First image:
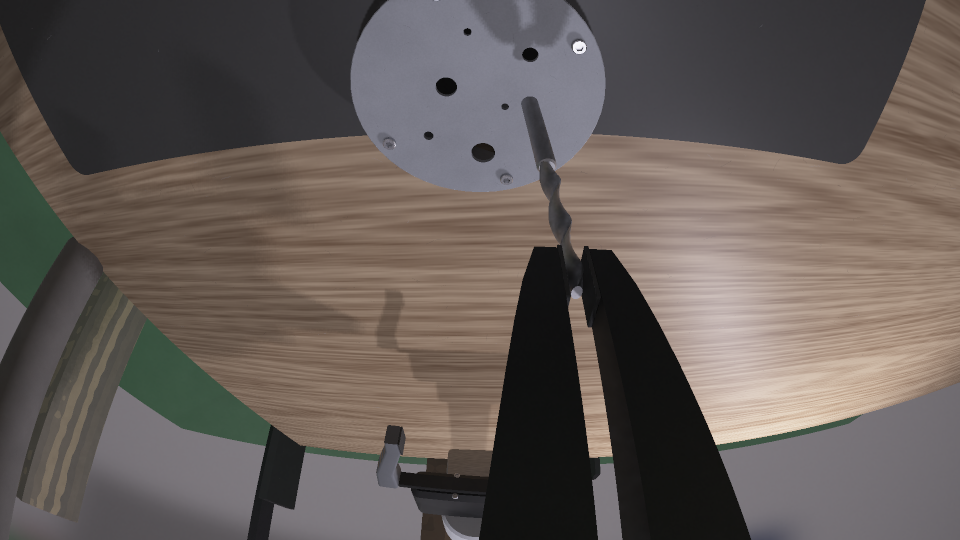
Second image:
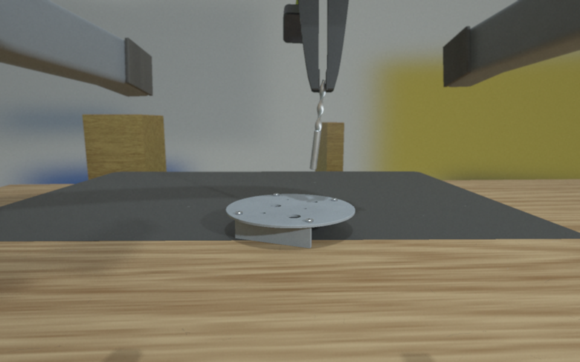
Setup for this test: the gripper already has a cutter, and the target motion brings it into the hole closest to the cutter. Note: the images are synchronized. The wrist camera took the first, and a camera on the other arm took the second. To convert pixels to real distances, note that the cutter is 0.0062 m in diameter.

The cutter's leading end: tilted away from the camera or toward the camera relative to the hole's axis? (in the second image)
Away
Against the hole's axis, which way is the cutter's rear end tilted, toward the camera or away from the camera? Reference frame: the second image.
Toward
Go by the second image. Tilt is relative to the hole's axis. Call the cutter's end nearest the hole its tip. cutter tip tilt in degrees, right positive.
-6
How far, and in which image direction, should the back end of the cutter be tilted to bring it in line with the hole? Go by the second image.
6° to the left
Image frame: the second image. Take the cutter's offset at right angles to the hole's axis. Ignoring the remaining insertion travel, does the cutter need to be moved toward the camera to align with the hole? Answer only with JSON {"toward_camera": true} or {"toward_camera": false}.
{"toward_camera": false}
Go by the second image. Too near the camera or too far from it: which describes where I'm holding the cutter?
Too near the camera.
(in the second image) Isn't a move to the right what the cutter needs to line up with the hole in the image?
Yes
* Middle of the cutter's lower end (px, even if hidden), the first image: (529, 102)
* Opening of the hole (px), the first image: (530, 54)
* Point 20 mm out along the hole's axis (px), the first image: (533, 73)
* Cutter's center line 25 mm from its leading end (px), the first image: (541, 144)
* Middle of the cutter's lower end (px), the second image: (312, 169)
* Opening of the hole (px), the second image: (314, 201)
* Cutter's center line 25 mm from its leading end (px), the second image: (316, 142)
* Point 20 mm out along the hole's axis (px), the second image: (314, 181)
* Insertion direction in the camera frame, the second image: [0.00, 0.99, 0.17]
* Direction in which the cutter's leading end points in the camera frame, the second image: [-0.10, 0.96, 0.25]
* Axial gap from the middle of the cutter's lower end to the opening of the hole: 32.4 mm
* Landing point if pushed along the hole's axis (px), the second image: (312, 203)
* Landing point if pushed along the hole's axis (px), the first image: (524, 68)
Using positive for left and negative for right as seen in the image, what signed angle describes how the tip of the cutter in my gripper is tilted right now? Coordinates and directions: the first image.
5°
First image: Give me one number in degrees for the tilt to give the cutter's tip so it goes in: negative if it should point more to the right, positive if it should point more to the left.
-5°
